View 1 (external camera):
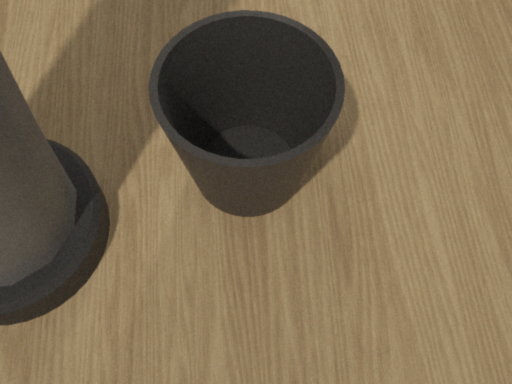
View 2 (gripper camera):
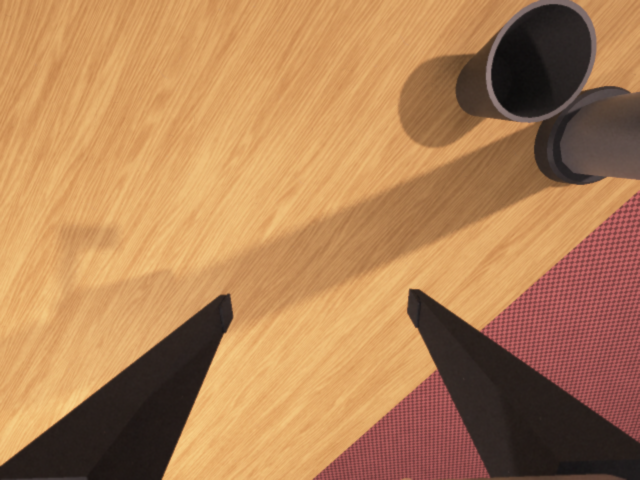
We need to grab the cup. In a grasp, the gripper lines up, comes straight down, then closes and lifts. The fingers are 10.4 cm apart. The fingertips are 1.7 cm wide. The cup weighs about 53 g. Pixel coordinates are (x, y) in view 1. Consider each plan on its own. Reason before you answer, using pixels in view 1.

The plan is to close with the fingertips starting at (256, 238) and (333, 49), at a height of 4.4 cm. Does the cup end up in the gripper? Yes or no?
Way in: clear.
The fingers overlap it by 2.6 cm from their tips.
Width at the pads: 6.8 cm
Once gripped, the pads press on it about 20° from head-on.
Weight: about 53 g
Center of mass: (247, 134), 2.5 cm horizontally from the middle of where it's gripped
The pads can hold that.
Answer: Yes

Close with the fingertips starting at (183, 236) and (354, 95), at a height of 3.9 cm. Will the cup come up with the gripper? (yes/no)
Way in: clear.
The fingers overlap it by 3.1 cm from their tips.
Width at the pads: 7.0 cm
Once gripped, the pads press on it about 20° from head-on.
Weight: about 53 g
Center of mass: (247, 134), 2.3 cm horizontally from the middle of where it's gripped
The pads can hold that.
Answer: yes

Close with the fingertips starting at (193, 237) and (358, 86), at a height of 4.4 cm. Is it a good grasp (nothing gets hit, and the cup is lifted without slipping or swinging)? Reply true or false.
Way in: clear.
The fingers overlap it by 2.6 cm from their tips.
Width at the pads: 6.8 cm
Once gripped, the pads press on it about 20° from head-on.
Weight: about 53 g
Center of mass: (247, 134), 2.5 cm horizontally from the middle of where it's gripped
The pads can hold that.
Answer: true

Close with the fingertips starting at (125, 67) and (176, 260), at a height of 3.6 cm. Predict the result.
Way in: clear.
The fingers overlap it by 3.4 cm from their tips.
They only catch its edge, so the first finger pushes it aside.
Answer: A finger catches its edge, and pushes it aside.

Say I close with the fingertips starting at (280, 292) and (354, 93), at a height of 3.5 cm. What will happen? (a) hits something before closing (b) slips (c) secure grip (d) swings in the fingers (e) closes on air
Way in: clear.
The fingers overlap it by 3.5 cm from their tips.
They meet a corner or a slope.
That's too steep for friction to hold.
Answer: b

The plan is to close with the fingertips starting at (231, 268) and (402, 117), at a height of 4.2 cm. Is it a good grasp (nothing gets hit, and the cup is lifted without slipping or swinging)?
Way in: clear.
The fingers overlap it by 2.8 cm from their tips.
They only catch its edge, so the first finger pushes it aside.
Answer: No

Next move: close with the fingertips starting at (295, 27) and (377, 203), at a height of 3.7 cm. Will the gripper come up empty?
Way in: clear.
The fingers overlap it by 3.3 cm from their tips.
They meet a corner or a slope.
That's too steep for friction to hold.
Answer: Yes

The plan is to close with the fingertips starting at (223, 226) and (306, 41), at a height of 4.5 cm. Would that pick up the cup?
Way in: clear.
The fingers overlap it by 2.5 cm from their tips.
Width at the pads: 7.3 cm
Once gripped, the pads press on it head-on.
Weight: about 53 g
Center of mass: (247, 134), 1.0 cm horizontally from the middle of where it's gripped
The pads can hold that.
Answer: Yes.
